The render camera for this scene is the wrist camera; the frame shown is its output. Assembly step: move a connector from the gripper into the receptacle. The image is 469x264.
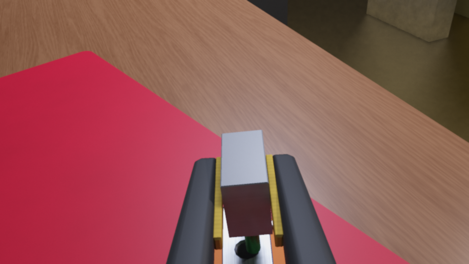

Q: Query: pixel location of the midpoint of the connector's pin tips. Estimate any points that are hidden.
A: (252, 233)
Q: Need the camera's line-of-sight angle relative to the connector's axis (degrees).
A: 42°
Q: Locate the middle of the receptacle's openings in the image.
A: (246, 234)
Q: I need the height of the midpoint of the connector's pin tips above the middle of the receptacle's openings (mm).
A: 0 mm
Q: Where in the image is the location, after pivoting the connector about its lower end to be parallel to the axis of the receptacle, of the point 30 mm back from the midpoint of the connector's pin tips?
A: (249, 164)
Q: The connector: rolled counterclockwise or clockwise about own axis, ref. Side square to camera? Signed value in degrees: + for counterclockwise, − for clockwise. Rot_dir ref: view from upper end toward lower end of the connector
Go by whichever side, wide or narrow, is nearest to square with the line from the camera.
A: -3
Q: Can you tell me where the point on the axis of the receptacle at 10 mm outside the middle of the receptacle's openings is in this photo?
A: (245, 213)
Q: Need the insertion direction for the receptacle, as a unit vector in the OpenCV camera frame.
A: [0.05, 0.83, 0.56]
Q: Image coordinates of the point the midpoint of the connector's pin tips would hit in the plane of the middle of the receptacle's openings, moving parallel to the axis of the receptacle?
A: (252, 234)
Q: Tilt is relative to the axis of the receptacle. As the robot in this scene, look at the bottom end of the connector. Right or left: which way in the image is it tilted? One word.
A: right
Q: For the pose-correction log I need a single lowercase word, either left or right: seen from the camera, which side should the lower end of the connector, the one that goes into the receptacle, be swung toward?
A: left
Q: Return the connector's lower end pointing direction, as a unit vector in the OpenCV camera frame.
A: [0.11, 0.82, 0.56]
